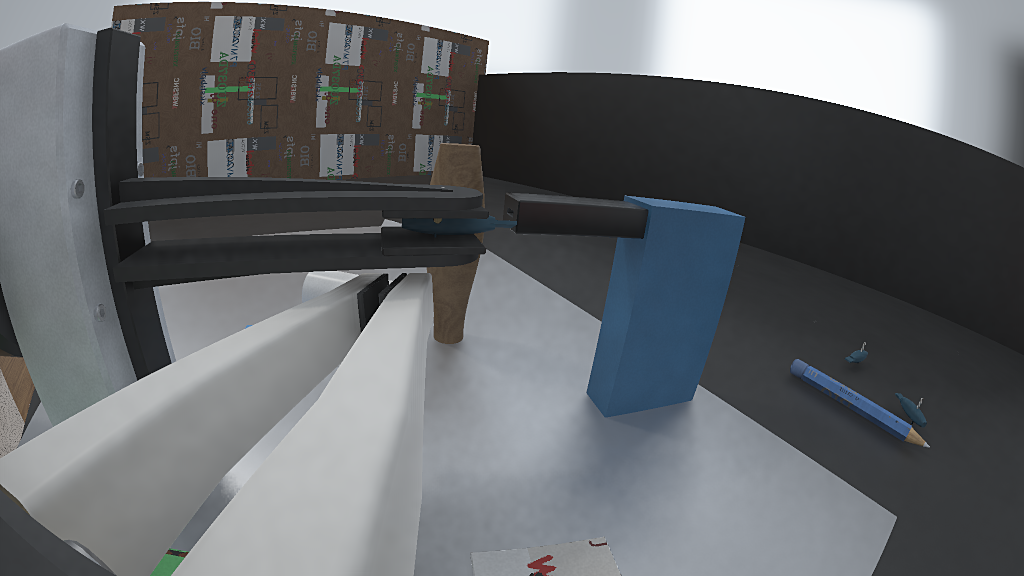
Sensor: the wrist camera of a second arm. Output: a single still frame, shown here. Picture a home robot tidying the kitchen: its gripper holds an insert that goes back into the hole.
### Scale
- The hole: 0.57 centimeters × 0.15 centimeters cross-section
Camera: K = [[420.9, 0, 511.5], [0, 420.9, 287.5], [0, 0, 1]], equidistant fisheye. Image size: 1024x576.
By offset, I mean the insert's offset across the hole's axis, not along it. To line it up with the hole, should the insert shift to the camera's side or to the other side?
the other side

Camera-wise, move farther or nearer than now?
Farther

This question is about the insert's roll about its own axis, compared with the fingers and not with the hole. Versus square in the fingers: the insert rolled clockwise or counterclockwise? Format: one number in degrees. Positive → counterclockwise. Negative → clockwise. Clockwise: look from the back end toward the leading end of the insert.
24.7

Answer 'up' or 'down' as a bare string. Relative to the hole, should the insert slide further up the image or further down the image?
up

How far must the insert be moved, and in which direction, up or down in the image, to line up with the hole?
3.6 mm up

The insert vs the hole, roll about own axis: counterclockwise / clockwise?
Counterclockwise

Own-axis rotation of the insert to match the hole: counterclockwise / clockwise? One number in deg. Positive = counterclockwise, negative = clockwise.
-24.7

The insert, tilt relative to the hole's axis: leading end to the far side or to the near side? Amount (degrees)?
Near side, 0.3°

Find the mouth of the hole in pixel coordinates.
[510, 212]

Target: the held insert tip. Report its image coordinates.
[514, 224]

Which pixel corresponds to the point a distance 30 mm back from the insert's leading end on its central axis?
[411, 221]

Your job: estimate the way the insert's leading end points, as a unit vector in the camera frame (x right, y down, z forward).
[0.95, -0.01, 0.31]

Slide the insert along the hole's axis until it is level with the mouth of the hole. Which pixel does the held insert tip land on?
[514, 224]

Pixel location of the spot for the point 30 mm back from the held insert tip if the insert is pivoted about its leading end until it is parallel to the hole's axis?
[411, 222]

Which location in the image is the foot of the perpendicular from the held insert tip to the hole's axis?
[509, 212]
